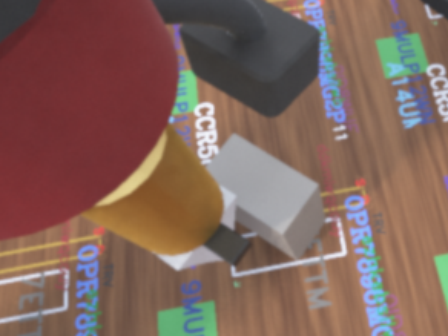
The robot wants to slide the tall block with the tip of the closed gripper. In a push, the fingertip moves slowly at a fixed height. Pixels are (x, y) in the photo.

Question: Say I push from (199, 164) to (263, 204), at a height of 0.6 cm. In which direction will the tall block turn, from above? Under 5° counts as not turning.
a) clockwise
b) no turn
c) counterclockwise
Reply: b
